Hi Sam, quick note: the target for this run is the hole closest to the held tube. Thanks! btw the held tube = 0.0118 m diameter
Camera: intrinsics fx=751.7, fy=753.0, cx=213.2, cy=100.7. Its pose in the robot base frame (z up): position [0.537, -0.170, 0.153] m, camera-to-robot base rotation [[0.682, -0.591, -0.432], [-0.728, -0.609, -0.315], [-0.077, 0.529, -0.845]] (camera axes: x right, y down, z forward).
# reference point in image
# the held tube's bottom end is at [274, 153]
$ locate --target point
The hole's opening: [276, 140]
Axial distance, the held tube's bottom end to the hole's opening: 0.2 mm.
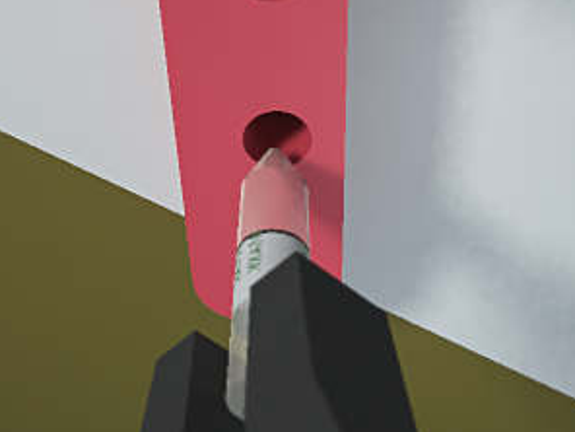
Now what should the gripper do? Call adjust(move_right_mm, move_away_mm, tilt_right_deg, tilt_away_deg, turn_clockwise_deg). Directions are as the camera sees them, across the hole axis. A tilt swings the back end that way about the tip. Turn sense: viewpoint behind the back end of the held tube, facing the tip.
adjust(0.3, -3.0, 0, -3, 0)
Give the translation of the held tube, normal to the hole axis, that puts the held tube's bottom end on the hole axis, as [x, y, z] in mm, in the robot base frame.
[2.4, 1.9, 0.0]
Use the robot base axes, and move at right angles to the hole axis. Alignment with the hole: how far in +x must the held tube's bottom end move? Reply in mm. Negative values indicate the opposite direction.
2
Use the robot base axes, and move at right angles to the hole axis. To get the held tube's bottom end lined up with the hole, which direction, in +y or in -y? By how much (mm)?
2 mm +y
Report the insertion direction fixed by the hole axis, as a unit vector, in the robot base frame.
[0.00, 0.00, -1.00]
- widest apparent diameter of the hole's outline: 69 px
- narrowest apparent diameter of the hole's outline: 56 px
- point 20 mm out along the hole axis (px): [276, 209]
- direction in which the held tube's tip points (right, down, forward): [0.08, -0.57, 0.82]
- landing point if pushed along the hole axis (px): [274, 153]
